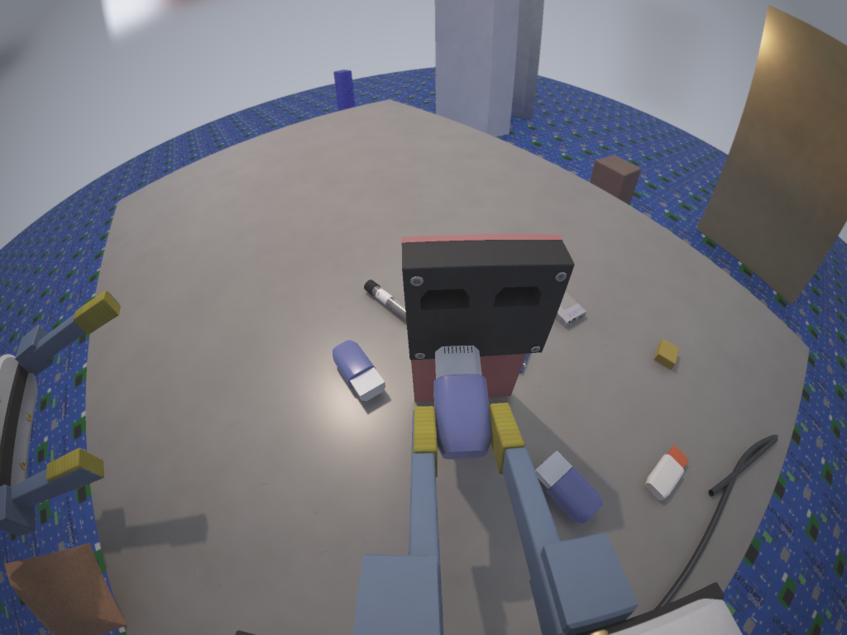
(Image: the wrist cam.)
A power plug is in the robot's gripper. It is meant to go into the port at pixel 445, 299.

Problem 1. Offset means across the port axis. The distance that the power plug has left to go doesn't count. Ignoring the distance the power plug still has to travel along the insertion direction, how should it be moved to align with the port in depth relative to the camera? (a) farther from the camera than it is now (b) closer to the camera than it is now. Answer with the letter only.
b
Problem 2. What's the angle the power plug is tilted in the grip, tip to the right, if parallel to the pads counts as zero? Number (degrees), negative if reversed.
0
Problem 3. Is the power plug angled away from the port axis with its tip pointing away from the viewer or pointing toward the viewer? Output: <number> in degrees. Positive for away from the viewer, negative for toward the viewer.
-5
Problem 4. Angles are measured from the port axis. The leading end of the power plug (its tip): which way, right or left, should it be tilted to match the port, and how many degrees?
Left, 2°
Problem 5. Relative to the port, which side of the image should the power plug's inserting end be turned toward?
Left
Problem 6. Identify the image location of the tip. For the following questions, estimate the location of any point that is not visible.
(457, 351)
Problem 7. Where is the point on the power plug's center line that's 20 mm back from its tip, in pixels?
(460, 391)
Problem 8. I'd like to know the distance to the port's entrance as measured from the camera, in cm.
14.9 cm
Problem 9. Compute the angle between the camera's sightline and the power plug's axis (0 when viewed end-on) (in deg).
60
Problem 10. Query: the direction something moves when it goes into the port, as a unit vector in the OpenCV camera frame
[-0.04, -0.75, 0.66]
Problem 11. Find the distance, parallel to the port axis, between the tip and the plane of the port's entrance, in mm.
8 mm
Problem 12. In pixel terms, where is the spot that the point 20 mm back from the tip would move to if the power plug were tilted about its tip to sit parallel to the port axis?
(461, 389)
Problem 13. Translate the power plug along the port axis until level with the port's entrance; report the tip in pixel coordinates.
(455, 337)
